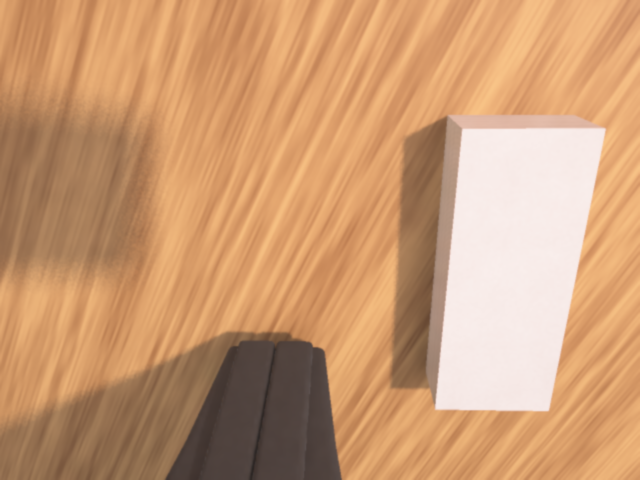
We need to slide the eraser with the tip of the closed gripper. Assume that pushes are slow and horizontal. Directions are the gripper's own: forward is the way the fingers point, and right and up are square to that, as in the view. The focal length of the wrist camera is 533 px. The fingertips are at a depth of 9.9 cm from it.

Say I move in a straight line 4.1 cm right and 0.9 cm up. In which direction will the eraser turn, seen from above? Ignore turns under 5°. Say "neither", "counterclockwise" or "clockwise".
counterclockwise
